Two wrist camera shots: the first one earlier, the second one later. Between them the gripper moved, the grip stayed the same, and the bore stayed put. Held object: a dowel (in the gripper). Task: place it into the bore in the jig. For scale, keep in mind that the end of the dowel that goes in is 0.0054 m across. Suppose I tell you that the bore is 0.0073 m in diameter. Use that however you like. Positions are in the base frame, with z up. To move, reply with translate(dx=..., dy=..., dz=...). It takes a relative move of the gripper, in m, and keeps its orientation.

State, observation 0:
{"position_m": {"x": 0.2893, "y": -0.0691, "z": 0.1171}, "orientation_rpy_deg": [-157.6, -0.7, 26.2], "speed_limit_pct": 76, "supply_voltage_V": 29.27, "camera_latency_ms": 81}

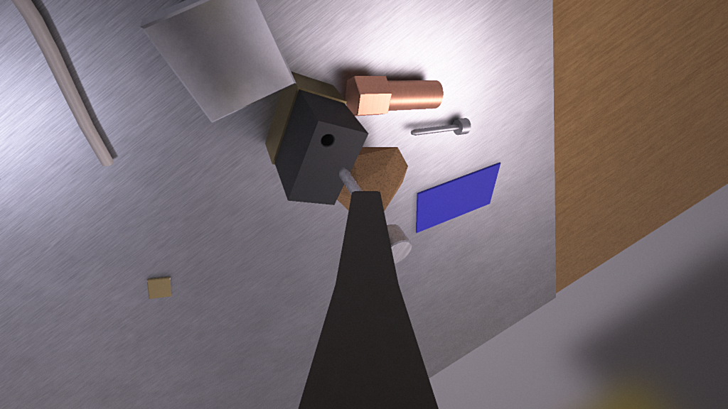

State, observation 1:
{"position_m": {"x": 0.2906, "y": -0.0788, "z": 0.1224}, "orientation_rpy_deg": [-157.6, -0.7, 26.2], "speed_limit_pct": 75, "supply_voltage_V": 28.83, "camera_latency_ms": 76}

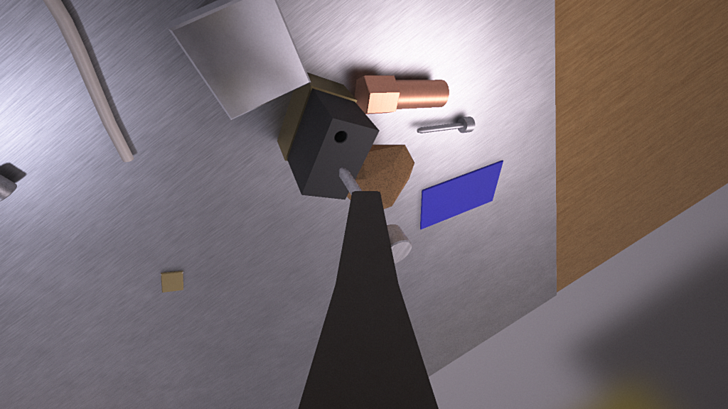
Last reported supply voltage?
28.83 V

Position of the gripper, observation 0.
{"x": 0.2893, "y": -0.0691, "z": 0.1171}

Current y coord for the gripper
-0.0788 m
